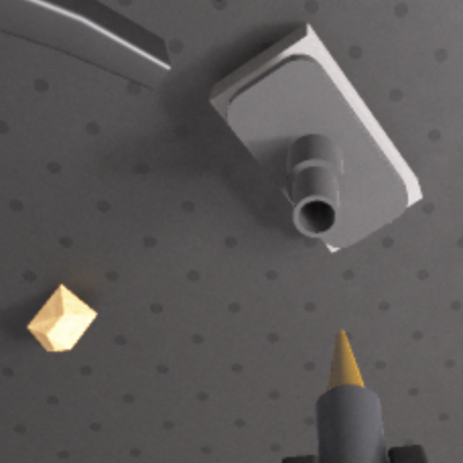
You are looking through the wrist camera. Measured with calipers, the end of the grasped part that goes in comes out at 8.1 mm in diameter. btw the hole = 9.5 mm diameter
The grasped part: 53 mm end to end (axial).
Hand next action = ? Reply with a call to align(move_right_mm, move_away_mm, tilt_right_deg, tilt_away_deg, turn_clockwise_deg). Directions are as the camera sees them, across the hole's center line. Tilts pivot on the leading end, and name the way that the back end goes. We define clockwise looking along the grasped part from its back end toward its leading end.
align(-3.8, 1.0, -1, -14, 0)
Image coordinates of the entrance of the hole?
x=317, y=216
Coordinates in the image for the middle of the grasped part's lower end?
x=340, y=332
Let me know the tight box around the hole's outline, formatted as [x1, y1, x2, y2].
[298, 200, 335, 233]
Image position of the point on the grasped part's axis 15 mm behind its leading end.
x=346, y=391
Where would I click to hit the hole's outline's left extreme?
x=298, y=217
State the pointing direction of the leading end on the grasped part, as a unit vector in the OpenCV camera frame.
[-0.14, -0.70, 0.70]
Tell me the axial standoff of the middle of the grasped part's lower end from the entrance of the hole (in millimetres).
53.6
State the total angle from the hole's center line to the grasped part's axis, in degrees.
14
